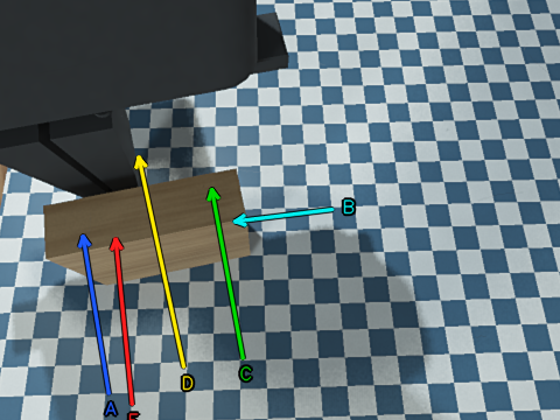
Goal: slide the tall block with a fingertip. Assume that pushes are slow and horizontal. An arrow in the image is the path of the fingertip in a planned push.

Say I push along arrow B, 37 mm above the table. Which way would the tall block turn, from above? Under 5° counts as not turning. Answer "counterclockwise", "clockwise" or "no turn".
no turn
